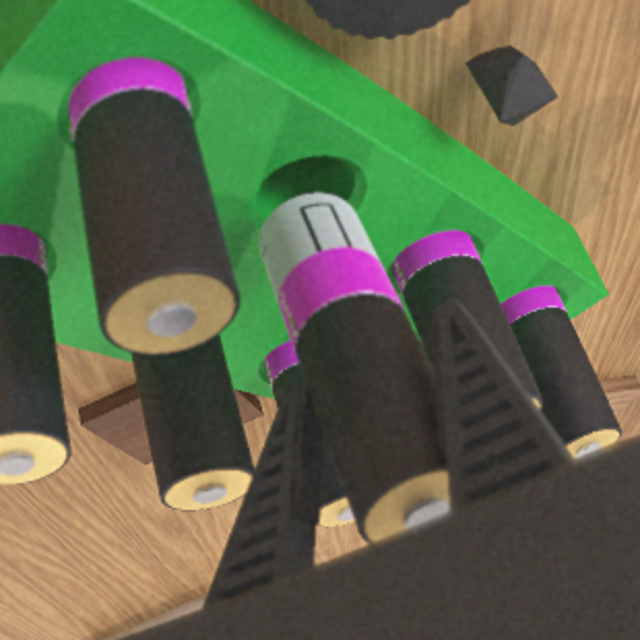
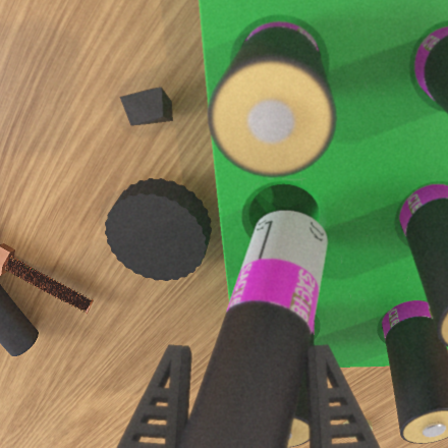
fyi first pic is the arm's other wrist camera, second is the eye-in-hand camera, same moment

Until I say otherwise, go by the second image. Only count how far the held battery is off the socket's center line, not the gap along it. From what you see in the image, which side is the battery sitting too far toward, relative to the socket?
The right

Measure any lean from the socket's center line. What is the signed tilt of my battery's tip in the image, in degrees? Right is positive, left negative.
9°

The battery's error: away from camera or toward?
Away from the camera.

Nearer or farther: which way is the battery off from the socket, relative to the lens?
Farther

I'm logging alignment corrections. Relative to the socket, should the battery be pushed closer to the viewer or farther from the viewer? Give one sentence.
It should be pushed closer to the viewer.

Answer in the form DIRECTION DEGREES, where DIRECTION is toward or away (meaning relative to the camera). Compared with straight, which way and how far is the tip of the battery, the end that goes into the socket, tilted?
toward 10
